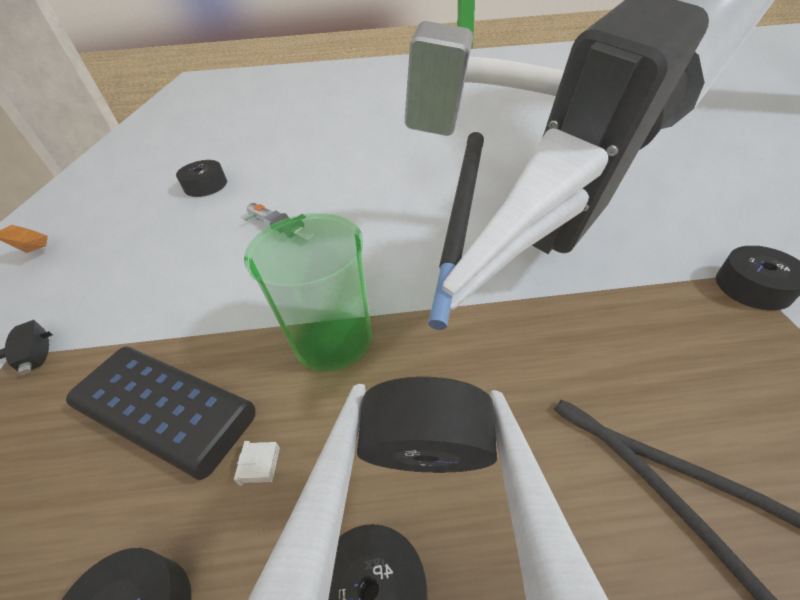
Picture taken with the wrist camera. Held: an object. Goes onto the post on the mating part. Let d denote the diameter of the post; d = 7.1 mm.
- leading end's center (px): (427, 401)
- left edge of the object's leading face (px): (363, 397)
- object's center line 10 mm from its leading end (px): (426, 432)
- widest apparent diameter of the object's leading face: 129 px
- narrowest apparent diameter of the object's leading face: 45 px
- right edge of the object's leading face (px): (491, 404)
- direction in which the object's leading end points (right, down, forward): [0.05, -0.83, 0.55]
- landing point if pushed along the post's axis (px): (443, 321)
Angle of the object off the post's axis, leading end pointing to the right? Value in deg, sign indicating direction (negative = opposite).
-10
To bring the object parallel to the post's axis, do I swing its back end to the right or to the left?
left
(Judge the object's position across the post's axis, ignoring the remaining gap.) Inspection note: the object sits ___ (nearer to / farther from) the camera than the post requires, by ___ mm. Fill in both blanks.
Nearer to, 3.3 mm
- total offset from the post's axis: 3.8 mm
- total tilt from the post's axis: 10°
